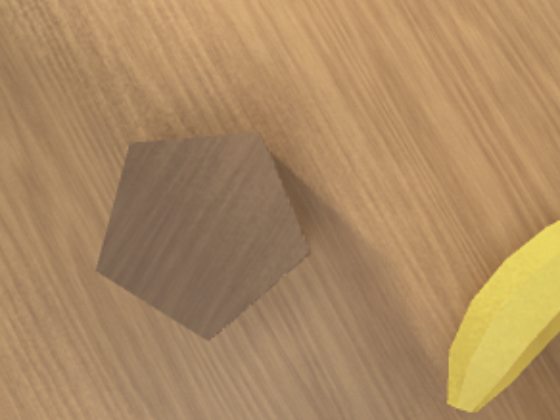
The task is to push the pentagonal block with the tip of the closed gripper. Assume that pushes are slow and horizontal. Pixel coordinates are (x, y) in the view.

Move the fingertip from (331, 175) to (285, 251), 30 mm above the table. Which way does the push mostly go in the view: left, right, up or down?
down

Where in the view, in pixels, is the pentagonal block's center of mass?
(209, 229)

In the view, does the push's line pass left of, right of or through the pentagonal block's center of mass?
Right of it

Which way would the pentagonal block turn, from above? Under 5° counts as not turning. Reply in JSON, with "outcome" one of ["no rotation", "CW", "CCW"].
{"outcome": "CW"}
